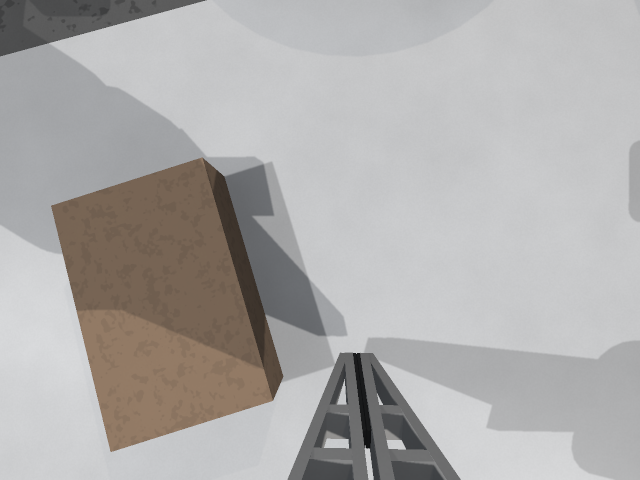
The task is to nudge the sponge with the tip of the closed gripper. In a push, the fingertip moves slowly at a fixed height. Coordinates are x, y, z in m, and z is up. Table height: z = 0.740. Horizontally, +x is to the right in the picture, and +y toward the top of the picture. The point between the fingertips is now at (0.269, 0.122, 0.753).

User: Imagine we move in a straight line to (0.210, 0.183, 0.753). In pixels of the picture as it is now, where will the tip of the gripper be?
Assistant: (208, 205)

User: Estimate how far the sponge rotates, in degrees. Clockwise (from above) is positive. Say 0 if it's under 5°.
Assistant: -16

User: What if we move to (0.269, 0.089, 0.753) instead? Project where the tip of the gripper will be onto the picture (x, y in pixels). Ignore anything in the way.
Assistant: (357, 451)

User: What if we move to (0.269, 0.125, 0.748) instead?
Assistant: (355, 349)
